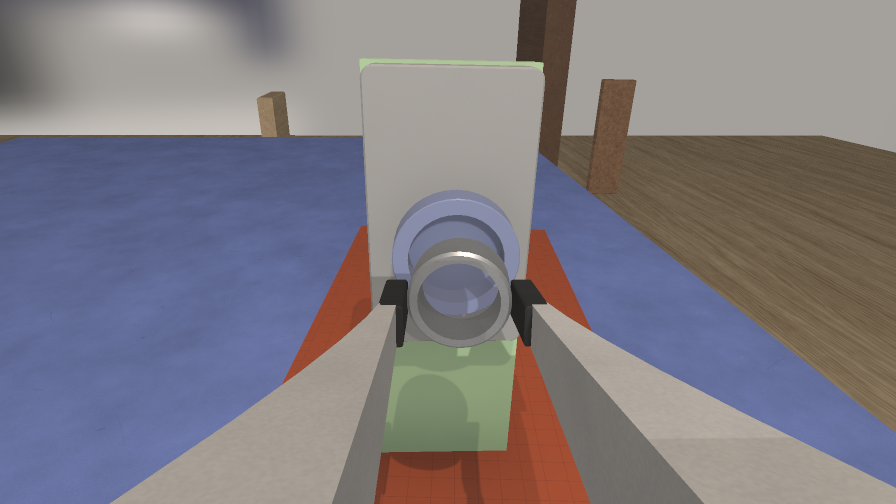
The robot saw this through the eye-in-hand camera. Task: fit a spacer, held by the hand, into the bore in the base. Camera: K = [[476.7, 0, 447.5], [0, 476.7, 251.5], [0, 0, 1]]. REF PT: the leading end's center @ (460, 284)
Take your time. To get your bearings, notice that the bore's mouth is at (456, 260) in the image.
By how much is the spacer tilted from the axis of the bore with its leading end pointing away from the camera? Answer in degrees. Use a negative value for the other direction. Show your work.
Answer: If it were straight, the spacer would be seen about 28° from end-on
It's seen about 23° from end-on
Its back end leans 28 - 23 = 5° towards the camera, so its leading end points away from the camera
Final answer: 5
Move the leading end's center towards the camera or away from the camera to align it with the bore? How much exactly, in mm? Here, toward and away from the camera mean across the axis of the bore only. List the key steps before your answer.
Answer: Leading end at (460, 284), bore at (456, 260)
Gap along the axis ≈ 22.0 mm
Pushed straight in, it lands at (456, 256)
Its miss has a component of 4.4 px towards the camera
Scale that way ≈ 2.43 px/mm
Offset = 4.4 / 2.43 = 1.8 mm
Final answer: Away, 1.8 mm
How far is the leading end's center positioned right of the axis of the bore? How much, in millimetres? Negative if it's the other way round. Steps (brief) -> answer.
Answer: Leading end at (460, 284), bore at (456, 260)
Gap along the axis ≈ 22.0 mm
Pushed straight in, it lands at (456, 256)
Its miss has a component of 0.9 px right
Scale that way ≈ 2.68 px/mm
Offset = 0.9 / 2.68 = 0.3 mm
Final answer: 0.3
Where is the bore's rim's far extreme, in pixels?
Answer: (461, 302)
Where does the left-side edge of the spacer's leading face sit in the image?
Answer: (412, 288)
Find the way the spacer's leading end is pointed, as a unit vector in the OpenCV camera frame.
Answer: [0.05, -0.33, 0.94]
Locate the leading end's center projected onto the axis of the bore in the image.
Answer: (460, 289)
